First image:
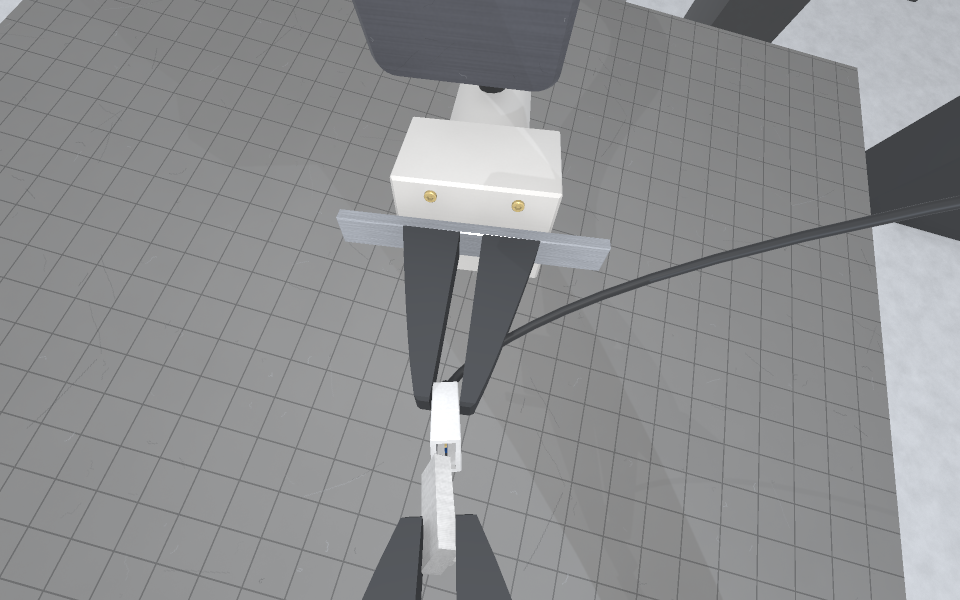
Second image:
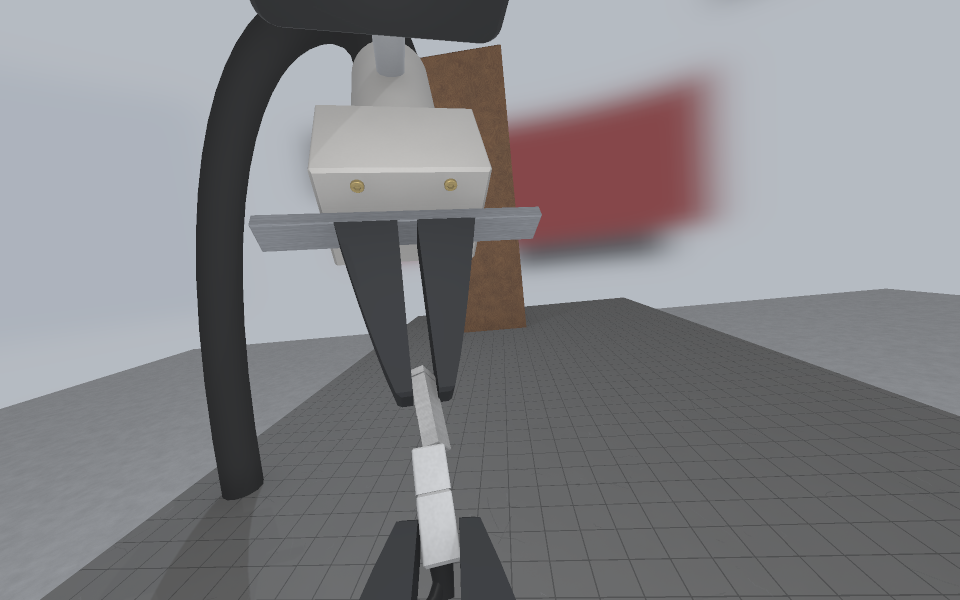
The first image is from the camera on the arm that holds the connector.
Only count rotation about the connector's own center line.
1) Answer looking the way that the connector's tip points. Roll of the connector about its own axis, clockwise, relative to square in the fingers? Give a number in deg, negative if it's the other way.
25

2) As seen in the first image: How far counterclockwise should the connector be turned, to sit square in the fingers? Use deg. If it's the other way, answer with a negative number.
25

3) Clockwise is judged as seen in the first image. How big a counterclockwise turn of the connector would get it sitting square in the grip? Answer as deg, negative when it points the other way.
25
